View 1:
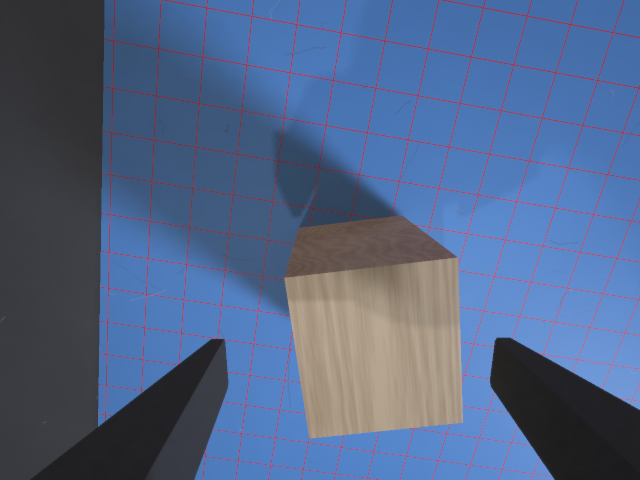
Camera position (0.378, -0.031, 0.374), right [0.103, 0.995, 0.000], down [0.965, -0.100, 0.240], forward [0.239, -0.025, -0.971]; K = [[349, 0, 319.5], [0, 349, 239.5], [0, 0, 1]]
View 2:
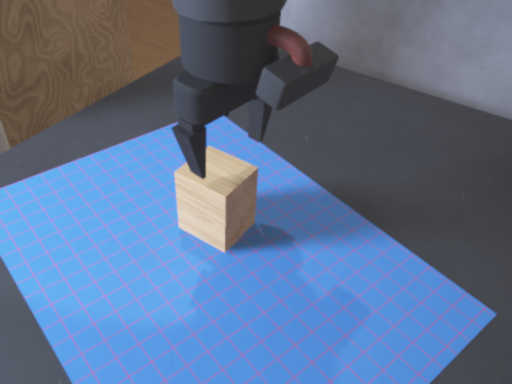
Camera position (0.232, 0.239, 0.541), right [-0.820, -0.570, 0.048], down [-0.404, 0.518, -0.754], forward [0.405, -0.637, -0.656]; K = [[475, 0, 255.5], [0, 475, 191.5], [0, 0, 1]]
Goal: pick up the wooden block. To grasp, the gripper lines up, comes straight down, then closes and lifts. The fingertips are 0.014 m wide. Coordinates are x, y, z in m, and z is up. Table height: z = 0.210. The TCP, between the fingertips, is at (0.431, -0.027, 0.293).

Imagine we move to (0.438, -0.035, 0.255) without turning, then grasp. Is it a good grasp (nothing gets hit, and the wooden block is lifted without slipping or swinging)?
No

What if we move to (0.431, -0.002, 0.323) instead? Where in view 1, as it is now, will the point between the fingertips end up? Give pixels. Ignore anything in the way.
(515, 447)
